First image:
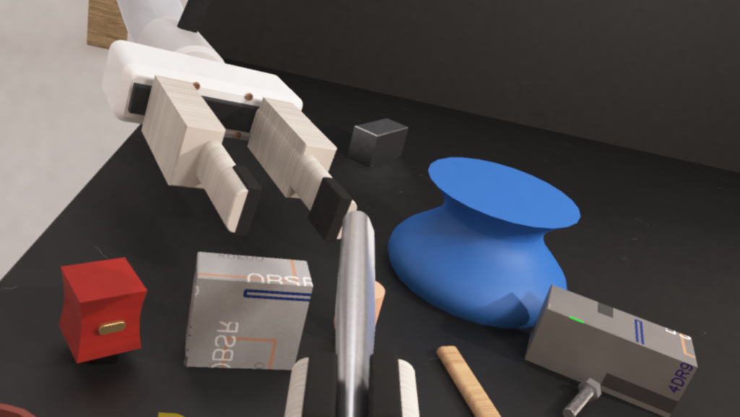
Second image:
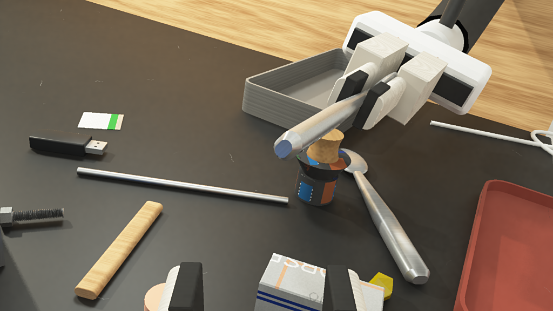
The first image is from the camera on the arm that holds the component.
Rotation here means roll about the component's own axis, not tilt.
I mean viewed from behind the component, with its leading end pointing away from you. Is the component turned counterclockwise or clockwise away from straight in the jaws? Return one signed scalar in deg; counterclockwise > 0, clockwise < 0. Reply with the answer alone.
+20
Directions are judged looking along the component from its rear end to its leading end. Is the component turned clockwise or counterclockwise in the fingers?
counterclockwise
